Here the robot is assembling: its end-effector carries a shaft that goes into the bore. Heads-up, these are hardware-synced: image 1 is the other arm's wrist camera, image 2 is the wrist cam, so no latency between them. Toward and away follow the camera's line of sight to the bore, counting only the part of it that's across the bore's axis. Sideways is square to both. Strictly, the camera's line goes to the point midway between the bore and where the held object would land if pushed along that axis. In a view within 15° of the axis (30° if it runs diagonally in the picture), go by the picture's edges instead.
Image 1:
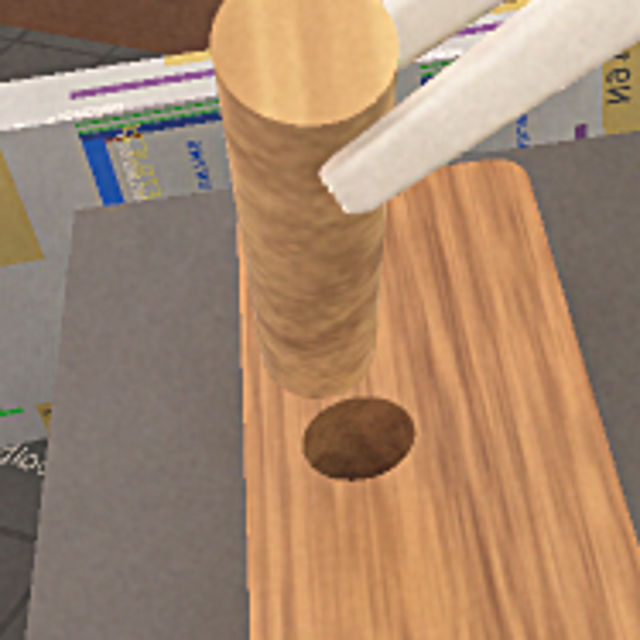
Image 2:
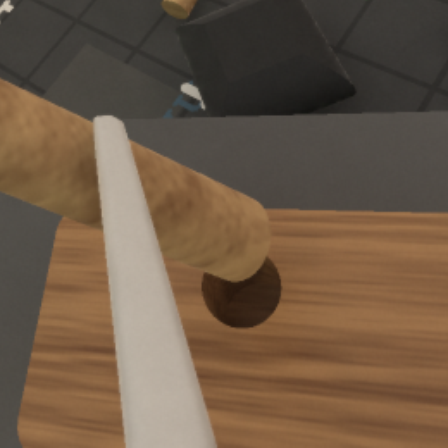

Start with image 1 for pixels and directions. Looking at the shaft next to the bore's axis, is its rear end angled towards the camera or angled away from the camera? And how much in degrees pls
27° towards
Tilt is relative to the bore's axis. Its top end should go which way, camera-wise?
Away from the camera.
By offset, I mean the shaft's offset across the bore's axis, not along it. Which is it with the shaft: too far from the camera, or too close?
Too far from the camera, 3 mm.
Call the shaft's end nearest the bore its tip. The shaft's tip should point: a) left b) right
b
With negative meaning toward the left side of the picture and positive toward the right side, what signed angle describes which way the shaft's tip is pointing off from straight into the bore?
-4°
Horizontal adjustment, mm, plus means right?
2 mm
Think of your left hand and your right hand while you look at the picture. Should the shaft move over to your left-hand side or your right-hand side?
It should move over to the right-hand side.
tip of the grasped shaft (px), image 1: (317, 344)
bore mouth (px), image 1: (358, 437)
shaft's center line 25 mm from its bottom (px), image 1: (314, 260)
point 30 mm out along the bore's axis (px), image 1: (321, 259)
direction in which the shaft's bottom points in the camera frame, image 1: [-0.18, 0.34, 0.92]
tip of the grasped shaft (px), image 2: (237, 237)
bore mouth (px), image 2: (240, 285)
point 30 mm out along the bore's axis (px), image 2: (197, 213)
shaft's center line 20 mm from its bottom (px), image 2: (155, 202)
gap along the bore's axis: 15 mm
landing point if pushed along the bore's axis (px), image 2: (256, 271)
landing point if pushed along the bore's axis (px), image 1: (336, 425)
